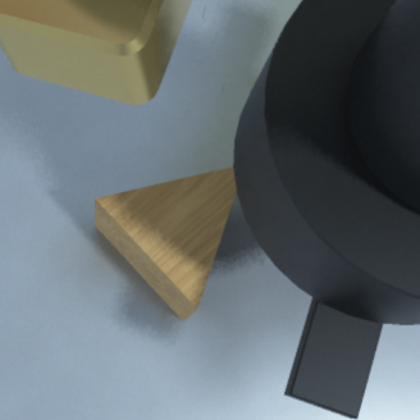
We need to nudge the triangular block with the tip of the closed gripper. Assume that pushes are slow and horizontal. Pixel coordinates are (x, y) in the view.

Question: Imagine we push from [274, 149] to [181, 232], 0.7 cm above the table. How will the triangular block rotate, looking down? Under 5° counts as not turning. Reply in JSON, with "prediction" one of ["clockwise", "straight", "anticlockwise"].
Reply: {"prediction": "straight"}
